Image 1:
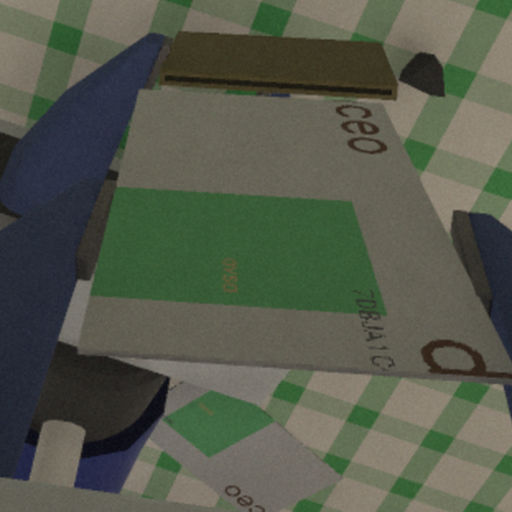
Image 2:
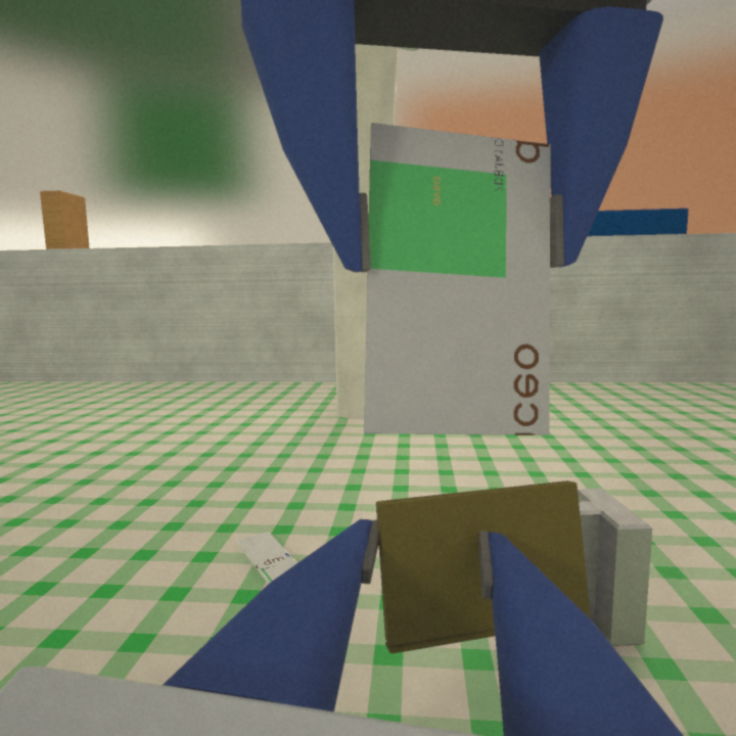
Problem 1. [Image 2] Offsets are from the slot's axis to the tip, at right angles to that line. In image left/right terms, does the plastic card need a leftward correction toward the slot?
No

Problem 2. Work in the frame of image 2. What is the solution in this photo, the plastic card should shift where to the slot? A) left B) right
B

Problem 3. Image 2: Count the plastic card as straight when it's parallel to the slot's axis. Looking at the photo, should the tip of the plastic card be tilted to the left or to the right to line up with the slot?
To the right.

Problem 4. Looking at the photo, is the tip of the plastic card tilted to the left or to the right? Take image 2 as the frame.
To the left.
